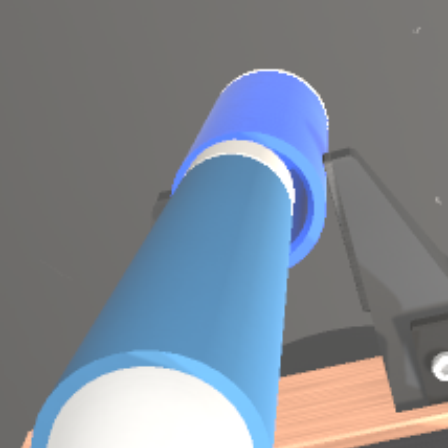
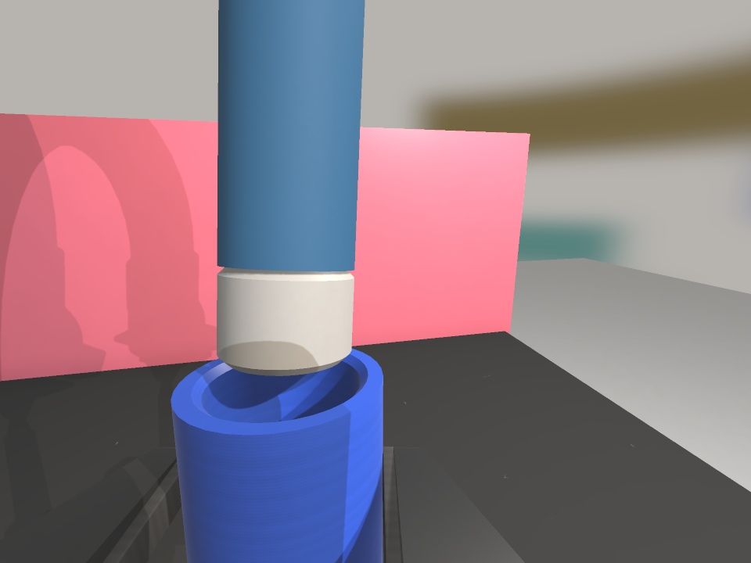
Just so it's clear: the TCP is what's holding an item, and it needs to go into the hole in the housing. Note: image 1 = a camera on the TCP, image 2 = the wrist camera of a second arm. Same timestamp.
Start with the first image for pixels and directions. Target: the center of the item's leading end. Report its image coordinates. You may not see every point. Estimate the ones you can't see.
(239, 192)
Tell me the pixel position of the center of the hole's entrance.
(248, 206)
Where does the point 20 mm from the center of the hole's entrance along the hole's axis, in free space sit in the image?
(234, 260)
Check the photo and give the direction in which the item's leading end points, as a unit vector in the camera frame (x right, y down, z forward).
[-0.01, -0.27, 0.96]
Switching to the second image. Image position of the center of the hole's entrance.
(285, 375)
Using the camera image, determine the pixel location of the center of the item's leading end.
(287, 355)
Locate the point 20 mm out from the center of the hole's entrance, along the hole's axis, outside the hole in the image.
(277, 202)
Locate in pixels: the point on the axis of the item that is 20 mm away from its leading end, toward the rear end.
(290, 194)
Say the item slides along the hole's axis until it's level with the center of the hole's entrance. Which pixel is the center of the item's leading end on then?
(287, 365)
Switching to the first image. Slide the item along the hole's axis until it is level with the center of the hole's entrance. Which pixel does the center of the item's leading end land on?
(239, 189)
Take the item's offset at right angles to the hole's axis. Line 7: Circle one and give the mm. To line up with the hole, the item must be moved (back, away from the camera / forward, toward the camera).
Back, away from the camera, 2 mm
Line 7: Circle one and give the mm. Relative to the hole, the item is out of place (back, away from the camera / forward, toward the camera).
Forward, toward the camera, 2 mm
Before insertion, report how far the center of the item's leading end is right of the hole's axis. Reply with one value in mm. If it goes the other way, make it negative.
-2
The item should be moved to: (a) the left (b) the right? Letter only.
b
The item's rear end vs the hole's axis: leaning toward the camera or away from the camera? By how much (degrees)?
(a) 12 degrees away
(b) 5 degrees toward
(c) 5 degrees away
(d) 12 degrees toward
b
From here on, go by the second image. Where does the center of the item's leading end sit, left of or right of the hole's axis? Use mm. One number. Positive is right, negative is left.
0
